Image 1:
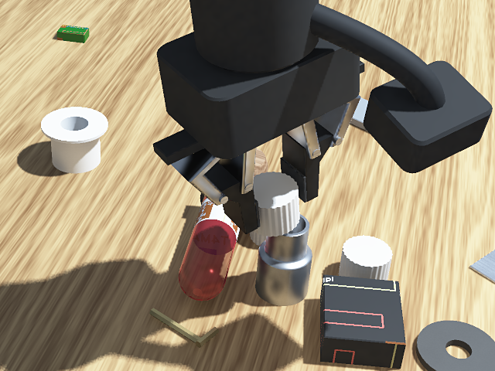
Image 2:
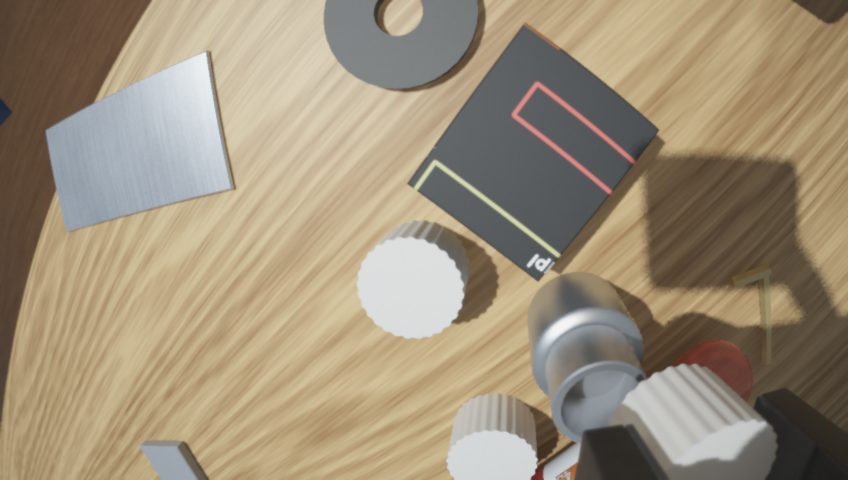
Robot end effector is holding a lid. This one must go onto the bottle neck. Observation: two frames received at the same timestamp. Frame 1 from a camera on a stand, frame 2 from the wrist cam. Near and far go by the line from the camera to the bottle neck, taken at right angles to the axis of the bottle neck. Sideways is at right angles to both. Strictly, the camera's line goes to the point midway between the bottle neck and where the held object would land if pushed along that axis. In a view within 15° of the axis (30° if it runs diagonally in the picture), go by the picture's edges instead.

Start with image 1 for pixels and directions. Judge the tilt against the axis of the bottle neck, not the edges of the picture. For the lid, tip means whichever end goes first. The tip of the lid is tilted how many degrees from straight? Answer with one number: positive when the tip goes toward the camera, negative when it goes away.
-8°
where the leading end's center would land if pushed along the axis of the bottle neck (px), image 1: (271, 230)

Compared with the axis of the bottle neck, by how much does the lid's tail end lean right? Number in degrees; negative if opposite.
-7
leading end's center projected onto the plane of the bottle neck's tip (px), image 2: (655, 401)
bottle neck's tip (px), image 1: (288, 223)
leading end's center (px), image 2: (666, 424)
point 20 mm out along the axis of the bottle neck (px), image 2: (619, 465)
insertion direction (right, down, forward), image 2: [0.17, -0.26, 0.95]

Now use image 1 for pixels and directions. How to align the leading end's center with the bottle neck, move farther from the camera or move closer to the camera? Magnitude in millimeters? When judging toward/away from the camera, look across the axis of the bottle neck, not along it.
farther, 9 mm

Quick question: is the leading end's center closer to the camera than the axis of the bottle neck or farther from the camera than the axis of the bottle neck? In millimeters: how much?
closer, 9 mm
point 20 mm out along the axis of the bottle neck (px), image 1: (291, 194)
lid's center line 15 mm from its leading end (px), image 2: (698, 467)
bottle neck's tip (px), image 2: (602, 406)
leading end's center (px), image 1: (272, 217)
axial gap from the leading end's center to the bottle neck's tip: 9 mm

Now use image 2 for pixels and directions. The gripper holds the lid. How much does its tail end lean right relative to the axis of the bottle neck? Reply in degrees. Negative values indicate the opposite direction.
10

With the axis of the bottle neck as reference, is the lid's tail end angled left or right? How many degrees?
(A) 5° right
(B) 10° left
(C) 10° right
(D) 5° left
C
